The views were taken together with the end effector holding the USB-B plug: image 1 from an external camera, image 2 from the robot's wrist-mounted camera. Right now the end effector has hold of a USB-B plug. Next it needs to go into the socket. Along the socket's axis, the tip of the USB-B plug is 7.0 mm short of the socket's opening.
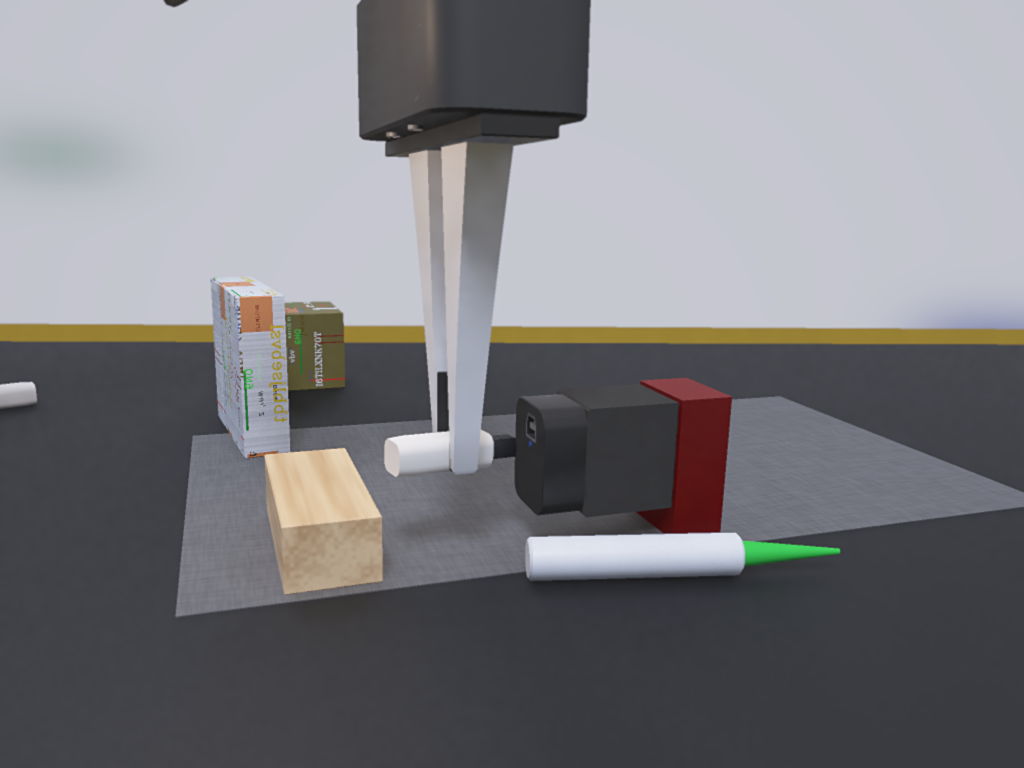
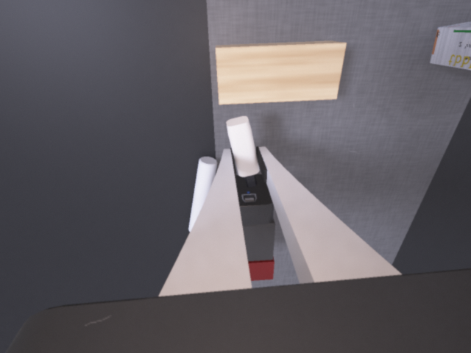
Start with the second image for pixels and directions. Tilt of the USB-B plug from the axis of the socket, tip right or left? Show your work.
Tip at (251, 184)
50 mm back along its center line: (237, 121)
If it were straight, that would be at (252, 117)
The difference has a component of 14.8 px left
At about 1.59 px/mm, that's 14.8 / 1.59 = 9.3 mm
Its rear end leans asin(9.3 / 50) = 11° that way, so its tip points right
Answer: Right

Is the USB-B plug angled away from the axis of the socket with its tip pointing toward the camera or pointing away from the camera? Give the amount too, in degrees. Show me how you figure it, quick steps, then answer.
If it were straight, the USB-B plug would be seen about 57° from end-on
It's seen about 54° from end-on
Its rear end leans 57 - 54 = 3° toward the camera, so its tip points away from the camera
Answer: 3° away

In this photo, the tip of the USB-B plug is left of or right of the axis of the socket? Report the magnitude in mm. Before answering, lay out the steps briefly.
Tip at (251, 184), socket at (249, 198)
Gap along the axis ≈ 7.0 mm
Pushed straight in, it lands at (251, 192)
Its miss has a component of 2.3 px right
Scale that way ≈ 1.36 px/mm
Offset = 2.3 / 1.36 = 1.7 mm
Answer: 1.7 mm right

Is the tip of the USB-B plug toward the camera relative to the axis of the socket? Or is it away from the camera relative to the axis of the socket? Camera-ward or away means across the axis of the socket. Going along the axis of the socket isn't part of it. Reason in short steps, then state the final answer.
The second image: tip at (251, 184), socket at (249, 198)
The first image: tip at (511, 444), socket at (531, 427)
Let g be the gap along the axis, d the offset away from the second image's camera, and s the offset to the right in the second image
s ≈ 1.7 mm
In the second image it looks 10.2 mm out along the axis: 0.81 g + 0.59 d = 10.2
In the first image it looks 6.3 mm across the axis (down is positive): 0.92 d - 0.4 s = 6.3
Solving: g = 7.1 mm, d = 7.6 mm
Answer: Away
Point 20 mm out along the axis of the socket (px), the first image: (481, 430)
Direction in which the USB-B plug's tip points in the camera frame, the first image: [0.86, -0.05, 0.51]
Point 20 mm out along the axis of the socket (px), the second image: (249, 174)
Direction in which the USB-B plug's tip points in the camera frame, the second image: [0.22, 0.80, 0.55]
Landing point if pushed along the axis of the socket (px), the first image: (528, 443)
